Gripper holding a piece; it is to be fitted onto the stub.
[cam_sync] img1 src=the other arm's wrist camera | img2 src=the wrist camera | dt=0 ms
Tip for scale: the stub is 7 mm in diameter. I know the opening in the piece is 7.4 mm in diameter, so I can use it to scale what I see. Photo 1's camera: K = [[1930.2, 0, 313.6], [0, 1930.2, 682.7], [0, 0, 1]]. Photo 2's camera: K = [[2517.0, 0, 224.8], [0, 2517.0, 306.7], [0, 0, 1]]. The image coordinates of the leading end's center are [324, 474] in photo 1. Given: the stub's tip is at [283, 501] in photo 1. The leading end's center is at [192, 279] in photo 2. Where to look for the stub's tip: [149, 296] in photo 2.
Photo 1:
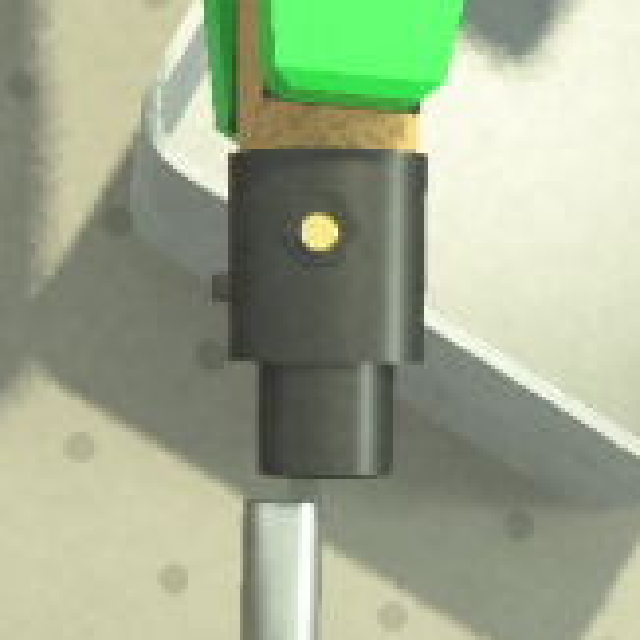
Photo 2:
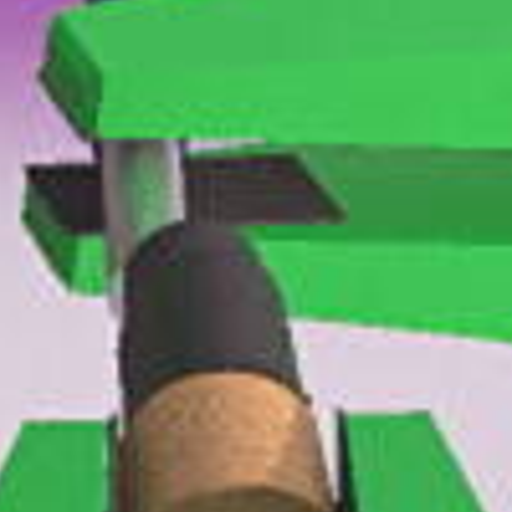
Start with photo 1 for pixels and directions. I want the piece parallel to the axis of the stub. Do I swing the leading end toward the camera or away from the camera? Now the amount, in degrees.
Toward, 2 degrees

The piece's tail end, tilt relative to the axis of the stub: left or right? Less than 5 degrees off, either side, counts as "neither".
neither

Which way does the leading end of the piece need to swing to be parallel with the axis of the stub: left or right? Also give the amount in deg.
Left, 1 degree

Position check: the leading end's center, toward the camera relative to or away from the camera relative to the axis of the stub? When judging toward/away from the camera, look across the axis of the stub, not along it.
Toward
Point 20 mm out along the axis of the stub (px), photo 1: [291, 262]
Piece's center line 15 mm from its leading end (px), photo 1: [326, 291]
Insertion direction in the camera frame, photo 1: [-0.03, 0.99, 0.15]
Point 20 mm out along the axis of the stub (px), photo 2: [158, 424]
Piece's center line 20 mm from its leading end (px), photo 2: [213, 415]
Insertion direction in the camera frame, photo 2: [-0.06, -0.48, 0.88]
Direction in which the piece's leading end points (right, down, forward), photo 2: [-0.09, -0.50, 0.86]
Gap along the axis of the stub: 0.0026 m
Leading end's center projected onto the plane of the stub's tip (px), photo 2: [191, 264]
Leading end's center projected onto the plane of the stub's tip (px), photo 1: [323, 504]

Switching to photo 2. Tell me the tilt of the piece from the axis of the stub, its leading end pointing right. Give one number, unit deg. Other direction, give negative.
-1
